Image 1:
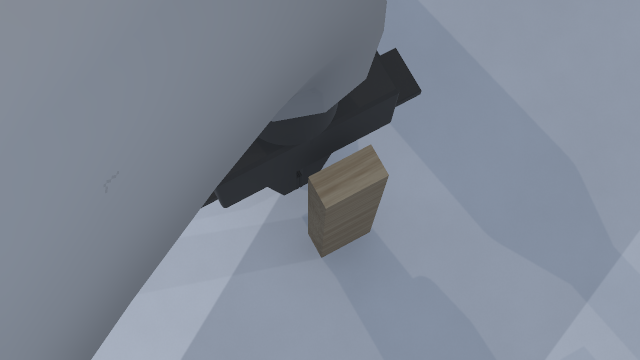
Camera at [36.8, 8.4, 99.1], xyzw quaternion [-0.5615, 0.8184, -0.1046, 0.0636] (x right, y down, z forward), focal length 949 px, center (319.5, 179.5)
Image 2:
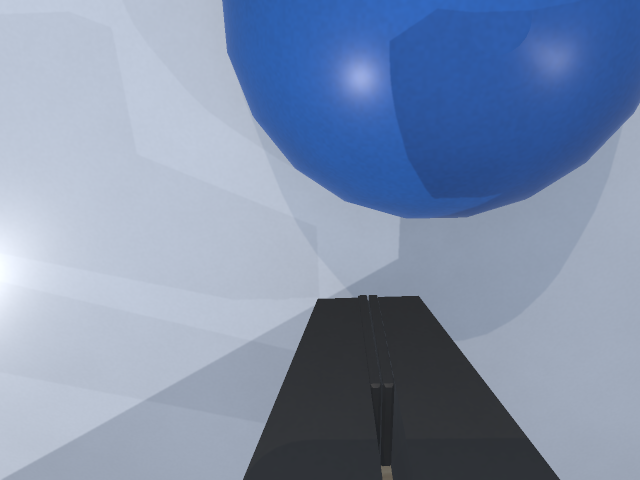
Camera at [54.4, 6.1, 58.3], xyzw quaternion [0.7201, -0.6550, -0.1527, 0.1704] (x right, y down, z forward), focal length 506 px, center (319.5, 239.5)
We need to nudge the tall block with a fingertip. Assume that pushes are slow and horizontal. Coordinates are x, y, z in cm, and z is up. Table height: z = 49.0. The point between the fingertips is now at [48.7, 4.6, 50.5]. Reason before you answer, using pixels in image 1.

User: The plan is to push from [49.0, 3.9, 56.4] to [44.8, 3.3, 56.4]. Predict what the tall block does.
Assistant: Center of mass: [343, 208]
Path: [303, 132] to [346, 210]
The push is 7.4 cm up, and the edge of the base is 0.8 cm past the center of mass.
Tipping takes table friction over about 0.1, and most tables have more.
Answer: It starts to tip over.
